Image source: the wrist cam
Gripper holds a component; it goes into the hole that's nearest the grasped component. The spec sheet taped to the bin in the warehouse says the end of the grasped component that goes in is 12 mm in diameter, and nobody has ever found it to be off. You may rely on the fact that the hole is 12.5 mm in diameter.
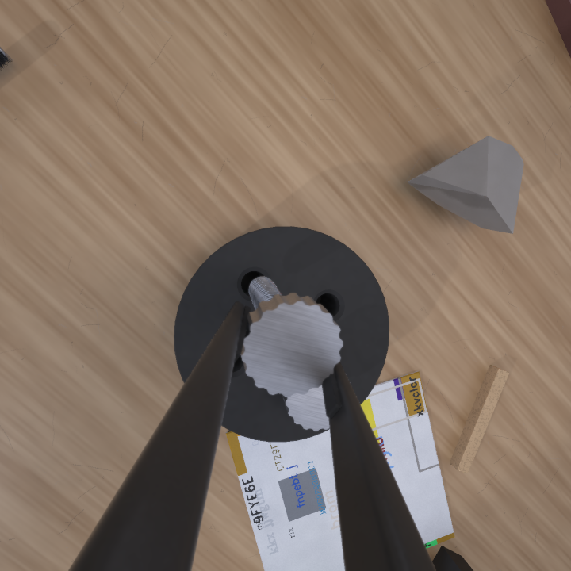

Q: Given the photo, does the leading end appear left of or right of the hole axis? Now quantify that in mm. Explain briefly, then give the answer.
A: Leading end at (261, 288), hole at (254, 284)
Gap along the axis ≈ 13.0 mm
Pushed straight in, it lands at (258, 286)
Its miss has a component of 4.2 px right
Scale that way ≈ 2.12 px/mm
Offset = 4.2 / 2.12 = 2.0 mm
=> 2.0 mm right
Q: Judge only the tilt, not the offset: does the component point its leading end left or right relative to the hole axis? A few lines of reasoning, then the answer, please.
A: Leading end at (261, 288)
50 mm back along its center line: (284, 332)
If it were straight, that would be at (278, 301)
The difference has a component of 6.2 px right
At about 3.22 px/mm, that's 6.2 / 3.22 = 1.9 mm
Its tail end leans asin(1.9 / 50) = 2° that way, so its leading end points left
=> Left
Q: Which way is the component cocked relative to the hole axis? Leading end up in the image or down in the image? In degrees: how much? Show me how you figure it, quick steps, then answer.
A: Leading end at (261, 288)
50 mm back along its center line: (284, 332)
If it were straight, that would be at (278, 301)
The difference has a component of 31.8 px down in the image
At about 3.23 px/mm, that's 31.8 / 3.23 = 9.8 mm
Its tail end leans asin(9.8 / 50) = 11° that way, so its leading end points up in the image
=> 11° up
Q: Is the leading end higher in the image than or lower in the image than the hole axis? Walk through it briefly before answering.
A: Leading end at (261, 288), hole at (254, 284)
Gap along the axis ≈ 13.0 mm
Pushed straight in, it lands at (258, 286)
Its miss has a component of 2.2 px down in the image
Scale that way ≈ 2.12 px/mm
Offset = 2.2 / 2.12 = 1.0 mm
=> Lower
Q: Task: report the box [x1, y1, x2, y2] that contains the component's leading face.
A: [248, 276, 274, 301]
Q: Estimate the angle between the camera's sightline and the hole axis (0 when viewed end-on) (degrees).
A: 6
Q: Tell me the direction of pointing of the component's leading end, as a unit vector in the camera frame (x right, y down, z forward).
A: [-0.20, -0.26, 0.94]
